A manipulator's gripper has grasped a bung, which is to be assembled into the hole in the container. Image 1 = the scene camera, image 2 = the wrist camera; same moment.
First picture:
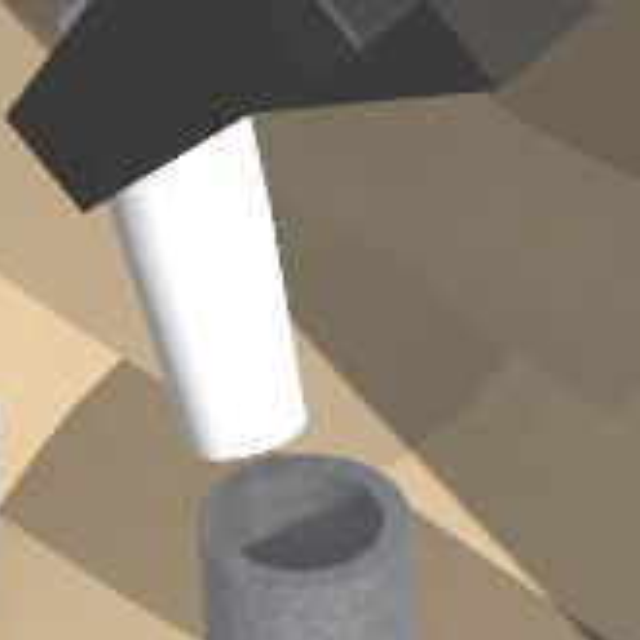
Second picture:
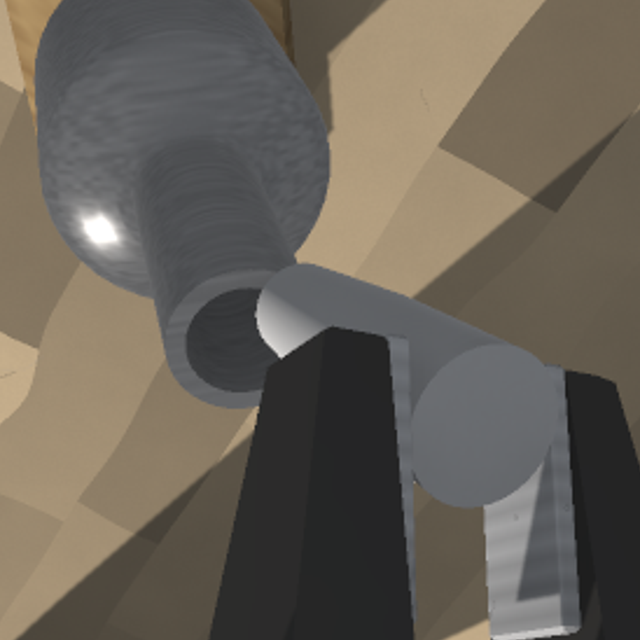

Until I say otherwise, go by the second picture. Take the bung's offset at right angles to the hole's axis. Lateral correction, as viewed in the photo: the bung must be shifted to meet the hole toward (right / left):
Left
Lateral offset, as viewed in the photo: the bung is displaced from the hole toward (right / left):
Right
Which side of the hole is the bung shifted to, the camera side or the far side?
The camera side, 4.7 mm.
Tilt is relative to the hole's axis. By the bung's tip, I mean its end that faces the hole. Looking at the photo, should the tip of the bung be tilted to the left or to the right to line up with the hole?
To the right.
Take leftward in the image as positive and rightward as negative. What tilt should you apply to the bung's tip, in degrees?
-14°
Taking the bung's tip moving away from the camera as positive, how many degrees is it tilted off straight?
10°
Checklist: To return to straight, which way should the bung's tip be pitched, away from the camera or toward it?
The tip should be pitched 10° toward the camera.
